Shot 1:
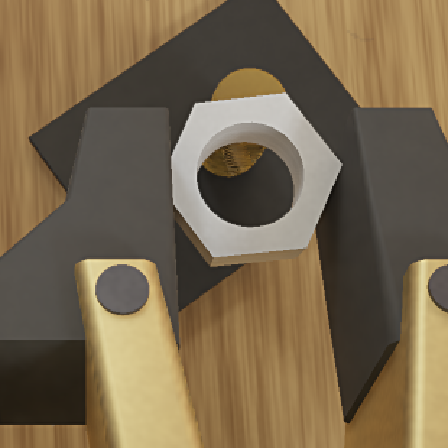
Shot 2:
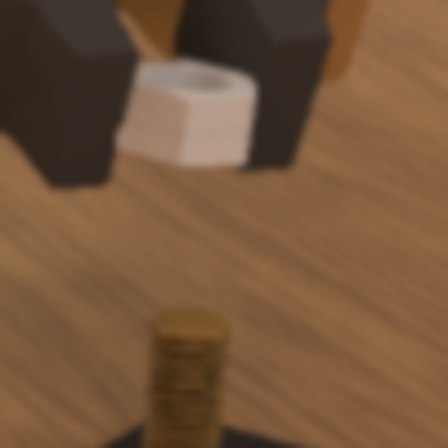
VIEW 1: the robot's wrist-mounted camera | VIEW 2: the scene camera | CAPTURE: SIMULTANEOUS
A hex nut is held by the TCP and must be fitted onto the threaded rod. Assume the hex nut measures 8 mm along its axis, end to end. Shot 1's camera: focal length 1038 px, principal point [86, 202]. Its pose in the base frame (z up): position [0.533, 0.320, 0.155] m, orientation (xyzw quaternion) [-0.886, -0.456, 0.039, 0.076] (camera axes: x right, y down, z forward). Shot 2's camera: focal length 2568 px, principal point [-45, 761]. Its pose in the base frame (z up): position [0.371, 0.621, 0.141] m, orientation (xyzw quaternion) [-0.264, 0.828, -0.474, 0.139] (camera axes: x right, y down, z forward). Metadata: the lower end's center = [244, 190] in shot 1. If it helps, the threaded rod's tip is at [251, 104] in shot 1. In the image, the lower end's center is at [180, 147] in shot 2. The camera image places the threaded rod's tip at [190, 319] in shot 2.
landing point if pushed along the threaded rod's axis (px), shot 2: [171, 277]
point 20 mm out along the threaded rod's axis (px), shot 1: [279, 55]
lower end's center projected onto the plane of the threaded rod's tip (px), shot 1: [223, 215]
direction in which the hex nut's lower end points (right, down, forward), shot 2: [-0.10, 0.87, 0.49]
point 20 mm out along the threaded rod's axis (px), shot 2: [201, 161]

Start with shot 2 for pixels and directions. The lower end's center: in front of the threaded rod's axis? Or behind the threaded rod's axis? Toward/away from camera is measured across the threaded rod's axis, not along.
behind

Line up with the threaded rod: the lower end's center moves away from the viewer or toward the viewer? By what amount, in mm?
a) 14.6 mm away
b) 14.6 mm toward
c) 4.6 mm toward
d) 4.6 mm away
b
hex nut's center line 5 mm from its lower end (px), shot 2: [185, 107]
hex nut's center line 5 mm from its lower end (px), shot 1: [247, 181]

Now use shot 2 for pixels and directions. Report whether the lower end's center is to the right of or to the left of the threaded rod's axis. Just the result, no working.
left

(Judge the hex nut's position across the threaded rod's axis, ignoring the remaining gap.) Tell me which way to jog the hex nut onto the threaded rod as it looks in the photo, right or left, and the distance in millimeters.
Right, 2.7 millimeters
